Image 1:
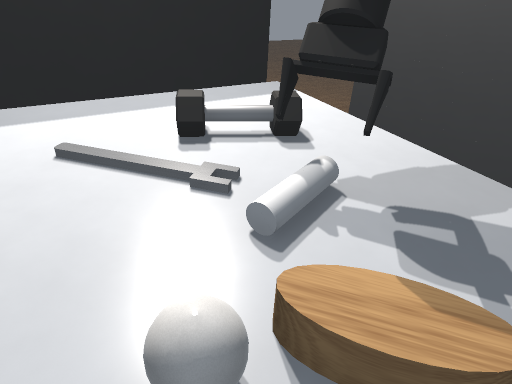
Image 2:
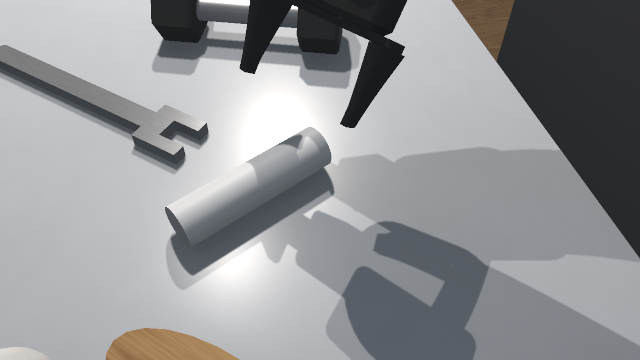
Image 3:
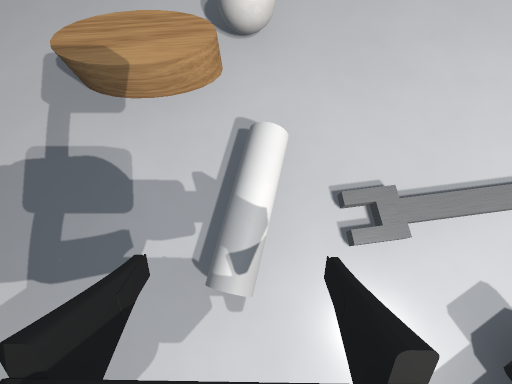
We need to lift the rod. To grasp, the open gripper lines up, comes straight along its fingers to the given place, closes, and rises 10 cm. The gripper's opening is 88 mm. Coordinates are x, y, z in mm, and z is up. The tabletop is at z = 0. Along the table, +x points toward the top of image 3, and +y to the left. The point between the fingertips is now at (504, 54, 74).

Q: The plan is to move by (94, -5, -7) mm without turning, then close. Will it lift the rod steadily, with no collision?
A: No.

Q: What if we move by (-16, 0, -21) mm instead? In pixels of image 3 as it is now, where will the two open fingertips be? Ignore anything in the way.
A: (159, 296) and (317, 298)

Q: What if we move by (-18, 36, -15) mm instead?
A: (87, 299) and (252, 302)

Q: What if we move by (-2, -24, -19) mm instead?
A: (203, 268) and (359, 270)

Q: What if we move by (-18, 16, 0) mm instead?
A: (109, 303) and (294, 305)
